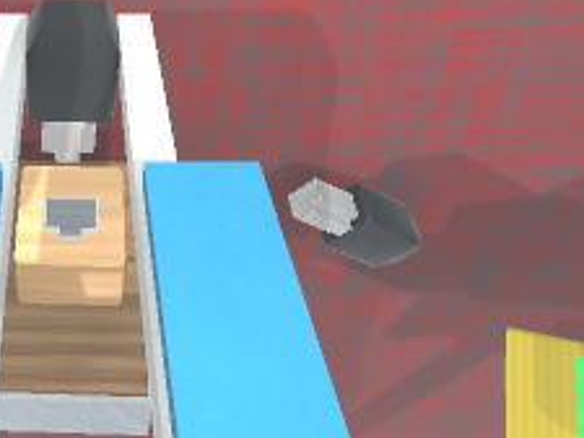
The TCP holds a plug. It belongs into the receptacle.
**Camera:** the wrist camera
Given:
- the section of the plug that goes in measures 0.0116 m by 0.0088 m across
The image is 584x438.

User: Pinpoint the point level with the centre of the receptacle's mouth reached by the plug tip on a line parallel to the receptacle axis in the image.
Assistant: (67, 208)

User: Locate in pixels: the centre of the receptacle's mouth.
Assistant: (71, 213)

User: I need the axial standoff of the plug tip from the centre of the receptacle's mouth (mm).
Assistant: 28.1 mm

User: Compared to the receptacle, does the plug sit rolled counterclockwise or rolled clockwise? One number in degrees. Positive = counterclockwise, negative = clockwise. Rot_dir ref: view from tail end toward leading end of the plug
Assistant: 1.6

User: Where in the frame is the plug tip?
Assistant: (67, 140)

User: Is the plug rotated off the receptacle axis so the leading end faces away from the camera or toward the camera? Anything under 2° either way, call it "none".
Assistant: none

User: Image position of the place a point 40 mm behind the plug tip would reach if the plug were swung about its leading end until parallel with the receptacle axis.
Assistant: (67, 17)

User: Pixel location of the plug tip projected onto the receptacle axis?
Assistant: (71, 145)

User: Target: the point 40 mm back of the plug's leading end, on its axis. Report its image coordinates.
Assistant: (74, 18)

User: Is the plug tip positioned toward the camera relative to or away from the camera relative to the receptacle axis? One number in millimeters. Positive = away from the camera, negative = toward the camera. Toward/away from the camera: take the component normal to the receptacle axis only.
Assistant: 1.3
